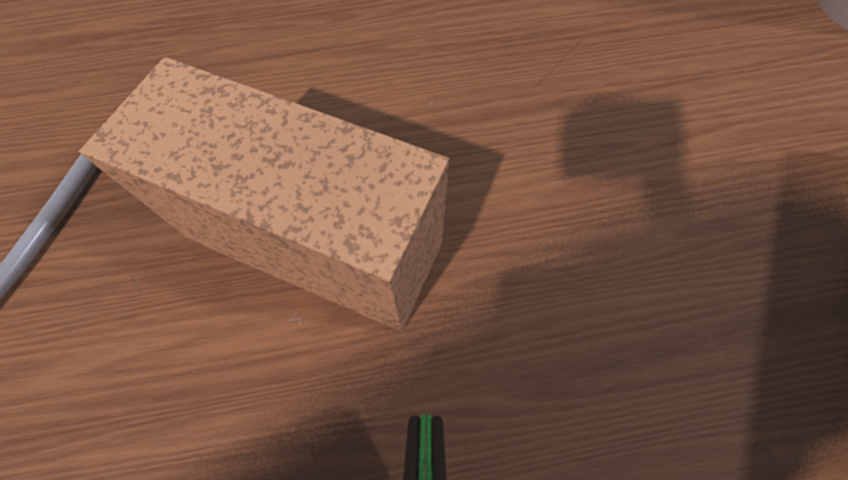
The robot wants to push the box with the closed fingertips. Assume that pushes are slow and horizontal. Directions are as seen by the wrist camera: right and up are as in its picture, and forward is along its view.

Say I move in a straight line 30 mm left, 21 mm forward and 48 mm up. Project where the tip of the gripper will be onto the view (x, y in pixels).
[322, 252]

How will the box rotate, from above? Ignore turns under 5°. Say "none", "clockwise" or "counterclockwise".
counterclockwise
